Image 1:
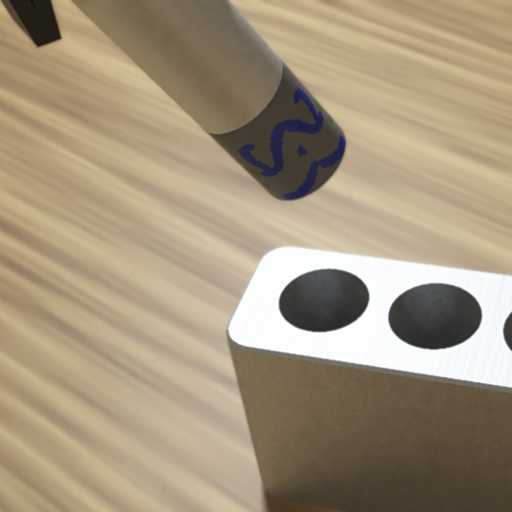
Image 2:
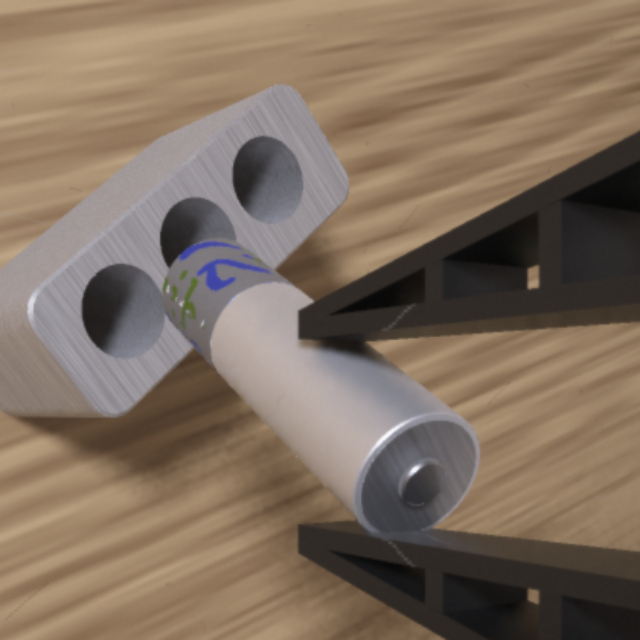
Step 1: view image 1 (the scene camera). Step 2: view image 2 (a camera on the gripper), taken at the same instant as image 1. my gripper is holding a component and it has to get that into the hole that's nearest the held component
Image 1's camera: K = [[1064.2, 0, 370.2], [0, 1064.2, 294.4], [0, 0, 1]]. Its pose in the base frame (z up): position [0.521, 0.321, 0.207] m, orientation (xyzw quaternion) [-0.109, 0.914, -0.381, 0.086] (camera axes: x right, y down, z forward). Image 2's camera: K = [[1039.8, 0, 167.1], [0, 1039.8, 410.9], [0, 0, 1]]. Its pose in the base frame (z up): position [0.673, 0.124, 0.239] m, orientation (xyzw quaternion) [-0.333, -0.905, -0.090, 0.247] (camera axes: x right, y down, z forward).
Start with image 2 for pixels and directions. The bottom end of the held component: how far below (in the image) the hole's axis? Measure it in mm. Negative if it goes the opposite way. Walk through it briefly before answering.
Tip at [210, 287], hole at [124, 311]
Gap along the axis ≈ 34.6 mm
Pushed straight in, it lands at [117, 305]
Its miss has a component of 7.0 px up in the image
Scale that way ≈ 4.95 px/mm
Offset = 7.0 / 4.95 = 1.4 mm
So: -1.4
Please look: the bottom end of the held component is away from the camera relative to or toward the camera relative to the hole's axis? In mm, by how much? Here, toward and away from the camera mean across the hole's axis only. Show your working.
Image 2: tip at [210, 287], hole at [124, 311]
Image 1: tip at [305, 161], hole at [323, 299]
Let g be the gap along the axis, d the offset away from image 2's camera, and s the offset downward in image 2
s ≈ -1.4 mm
In image 2 it looks 15.5 mm out along the axis: 0.48 g + 0.88 d + 0.01 s = 15.5
In image 1 it looks 26.2 mm out along the axis: 0.72 g - 0.54 d - 0.43 s = 26.2
Solving: g = 34.6 mm, d = -1.3 mm
So: 1.3 mm toward
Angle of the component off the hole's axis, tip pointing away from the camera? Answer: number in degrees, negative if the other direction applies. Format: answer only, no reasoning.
12
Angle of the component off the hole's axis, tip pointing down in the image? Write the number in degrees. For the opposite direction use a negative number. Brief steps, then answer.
Tip at [210, 287]
50 mm back along its center line: [357, 422]
If it were straight, that would be at [415, 248]
The difference has a component of 160.7 px down in the image
At about 7.45 px/mm, that's 160.7 / 7.45 = 21.6 mm
Its tail end leans asin(21.6 / 50) = 26° that way, so its tip points up in the image
So: -26
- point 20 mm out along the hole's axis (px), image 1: [313, 226]
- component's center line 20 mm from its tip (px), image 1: [243, 95]
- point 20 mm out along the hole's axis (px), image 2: [174, 302]
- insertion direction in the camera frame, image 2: [-0.51, 0.00, 0.86]
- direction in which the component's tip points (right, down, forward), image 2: [-0.36, -0.46, 0.81]
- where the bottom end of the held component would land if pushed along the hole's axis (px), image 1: [324, 293]
